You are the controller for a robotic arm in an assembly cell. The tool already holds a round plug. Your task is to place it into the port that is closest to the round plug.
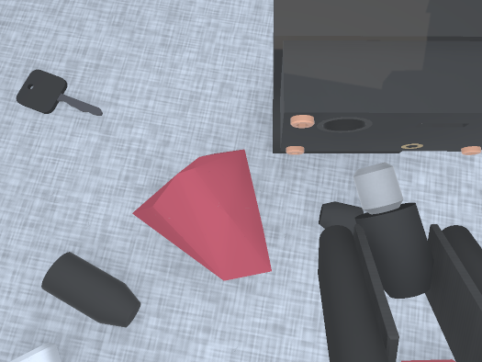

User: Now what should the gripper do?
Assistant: Tilt the round plug's tail end 13° to the left and 10° toward the viewer, pivoting on its tip. Shift the round plug 7.4 mm to the left and 6.5 mm toward the viewer. Then slide it straight in.
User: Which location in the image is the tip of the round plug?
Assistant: (371, 165)
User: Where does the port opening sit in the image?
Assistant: (344, 125)
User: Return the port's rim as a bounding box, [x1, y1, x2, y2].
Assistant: [322, 118, 366, 130]
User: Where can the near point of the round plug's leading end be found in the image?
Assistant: (372, 165)
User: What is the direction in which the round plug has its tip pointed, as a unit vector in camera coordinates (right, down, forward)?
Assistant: [-0.25, -0.95, 0.19]
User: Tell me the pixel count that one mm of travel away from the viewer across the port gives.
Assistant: 0.9
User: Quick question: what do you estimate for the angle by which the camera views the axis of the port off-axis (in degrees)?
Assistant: 74°
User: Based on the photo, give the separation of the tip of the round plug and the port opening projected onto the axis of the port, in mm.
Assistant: 11.7 mm
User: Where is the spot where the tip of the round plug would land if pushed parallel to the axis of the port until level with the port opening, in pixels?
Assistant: (368, 129)
